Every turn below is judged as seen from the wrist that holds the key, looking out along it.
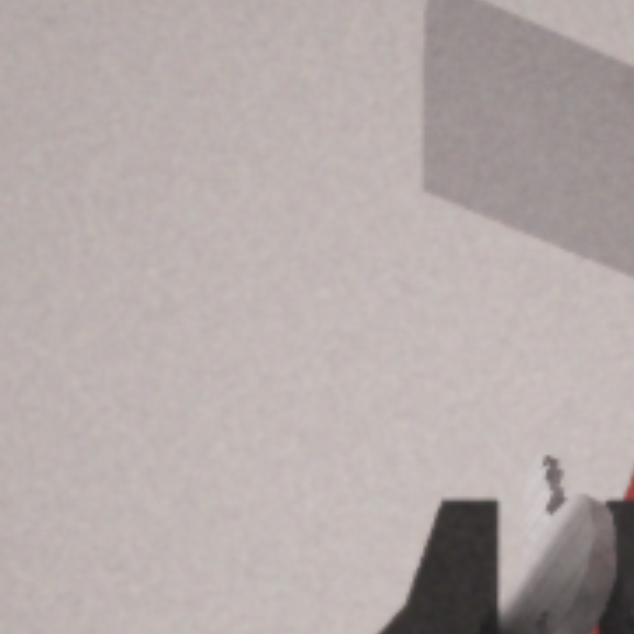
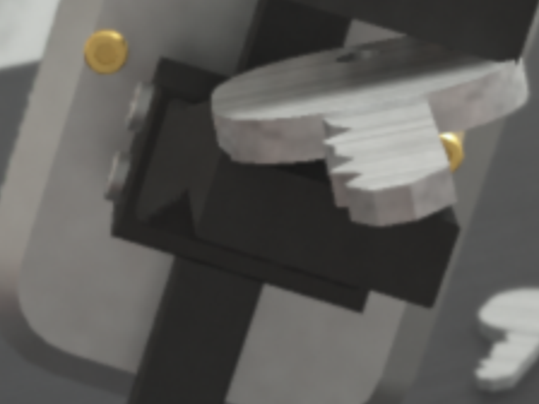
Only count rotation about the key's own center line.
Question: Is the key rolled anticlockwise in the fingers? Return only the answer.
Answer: no
